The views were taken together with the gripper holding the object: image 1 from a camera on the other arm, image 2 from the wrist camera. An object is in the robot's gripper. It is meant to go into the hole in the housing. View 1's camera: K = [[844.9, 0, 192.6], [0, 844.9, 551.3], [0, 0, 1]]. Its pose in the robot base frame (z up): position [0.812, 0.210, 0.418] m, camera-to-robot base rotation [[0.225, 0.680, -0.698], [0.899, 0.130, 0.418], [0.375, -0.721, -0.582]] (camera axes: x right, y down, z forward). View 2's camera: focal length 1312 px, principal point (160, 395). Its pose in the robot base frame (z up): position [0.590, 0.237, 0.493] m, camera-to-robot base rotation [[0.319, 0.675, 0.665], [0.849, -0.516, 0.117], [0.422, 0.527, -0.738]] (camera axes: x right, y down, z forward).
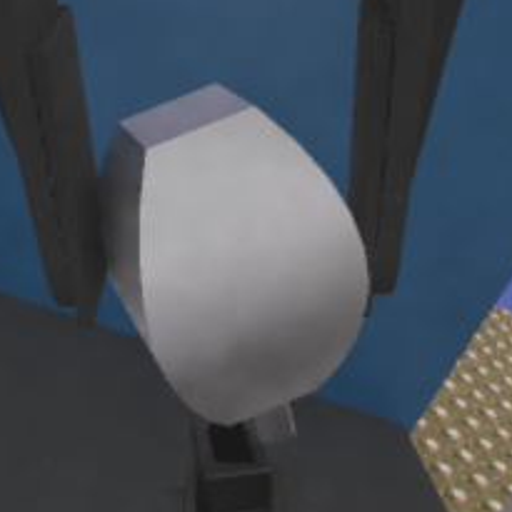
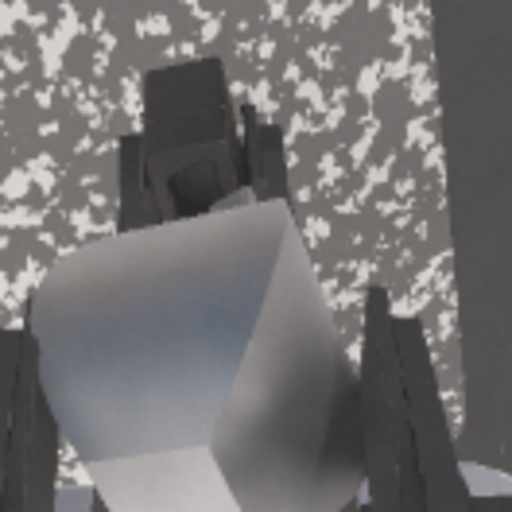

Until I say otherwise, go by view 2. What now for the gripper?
Tilt the object's rear end 12 deg to the right, pivoting on its tip. Turn it 9 deg clockwise, as seen from its rear end. Move the object 6.3 mm to the left and 1.3 mm nearer to the camera. Then guide it straight in.
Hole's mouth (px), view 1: (229, 439)
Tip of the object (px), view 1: (264, 422)
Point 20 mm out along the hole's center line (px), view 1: (225, 337)
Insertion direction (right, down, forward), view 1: [0.06, 0.73, 0.68]
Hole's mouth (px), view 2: (200, 209)
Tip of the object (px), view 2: (247, 231)
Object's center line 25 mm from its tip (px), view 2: (214, 350)
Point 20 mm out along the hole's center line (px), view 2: (203, 298)
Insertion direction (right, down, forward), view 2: [0.00, -0.67, 0.74]
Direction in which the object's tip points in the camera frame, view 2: [0.21, -0.68, 0.71]
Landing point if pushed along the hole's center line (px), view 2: (245, 214)
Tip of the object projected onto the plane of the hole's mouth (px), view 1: (264, 442)
